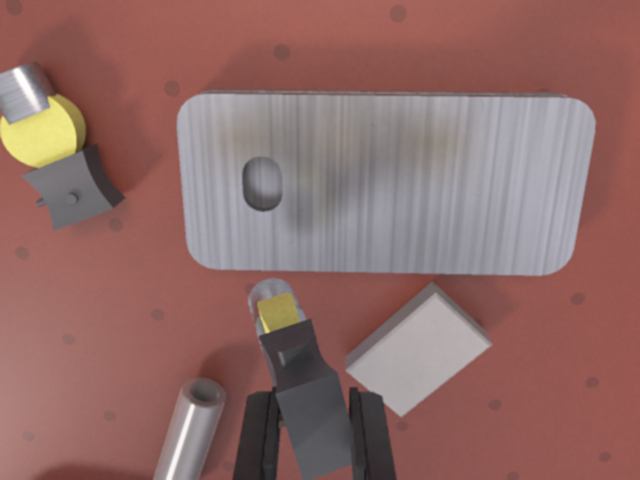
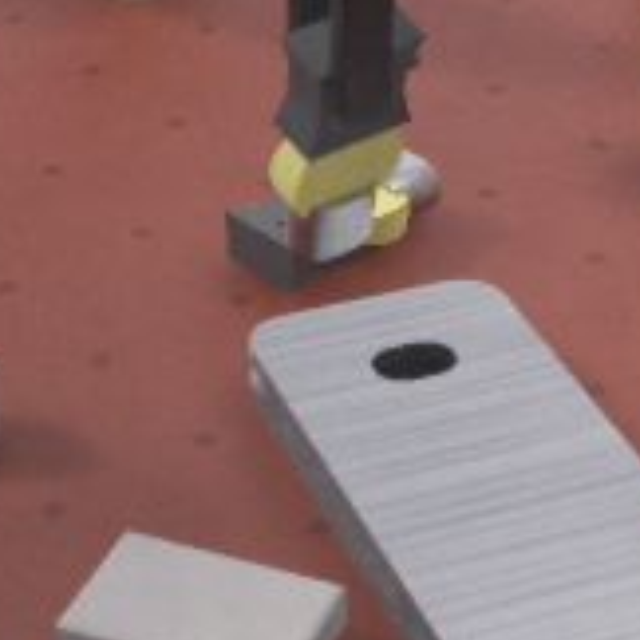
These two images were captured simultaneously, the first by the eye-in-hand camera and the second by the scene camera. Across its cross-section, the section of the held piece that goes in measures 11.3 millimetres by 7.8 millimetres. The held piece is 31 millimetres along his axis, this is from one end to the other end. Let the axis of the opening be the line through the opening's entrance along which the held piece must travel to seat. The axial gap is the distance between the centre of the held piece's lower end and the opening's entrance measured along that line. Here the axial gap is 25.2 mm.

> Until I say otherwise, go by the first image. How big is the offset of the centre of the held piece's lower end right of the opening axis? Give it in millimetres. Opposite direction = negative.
+9

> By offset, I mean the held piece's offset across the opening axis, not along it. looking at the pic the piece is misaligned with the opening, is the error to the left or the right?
to the right

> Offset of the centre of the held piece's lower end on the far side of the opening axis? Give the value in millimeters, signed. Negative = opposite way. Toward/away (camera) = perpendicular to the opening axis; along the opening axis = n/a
+12

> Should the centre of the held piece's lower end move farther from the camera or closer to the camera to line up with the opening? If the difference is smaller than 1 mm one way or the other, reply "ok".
Closer

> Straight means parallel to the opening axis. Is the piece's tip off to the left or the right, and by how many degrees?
The left, 16°

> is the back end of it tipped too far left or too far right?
right

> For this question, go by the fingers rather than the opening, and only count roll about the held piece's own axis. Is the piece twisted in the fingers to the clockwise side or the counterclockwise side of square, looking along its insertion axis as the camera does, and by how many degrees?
the counterclockwise side, 13 degrees

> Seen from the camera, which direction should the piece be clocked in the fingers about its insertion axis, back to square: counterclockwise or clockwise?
clockwise

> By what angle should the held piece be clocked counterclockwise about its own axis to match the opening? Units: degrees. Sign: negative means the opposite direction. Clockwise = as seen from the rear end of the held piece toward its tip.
-13

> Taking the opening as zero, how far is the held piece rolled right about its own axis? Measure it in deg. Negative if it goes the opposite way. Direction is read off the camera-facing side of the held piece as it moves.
-13
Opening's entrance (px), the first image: [262, 184]
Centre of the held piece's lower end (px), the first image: [273, 306]
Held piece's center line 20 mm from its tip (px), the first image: [299, 375]
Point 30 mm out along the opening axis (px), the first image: [237, 238]
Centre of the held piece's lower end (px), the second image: [327, 232]
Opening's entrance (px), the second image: [414, 361]
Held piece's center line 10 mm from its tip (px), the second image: [335, 173]
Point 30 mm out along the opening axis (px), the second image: [420, 158]
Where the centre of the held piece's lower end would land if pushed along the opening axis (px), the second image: [326, 402]
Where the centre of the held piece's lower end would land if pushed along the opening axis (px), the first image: [286, 249]
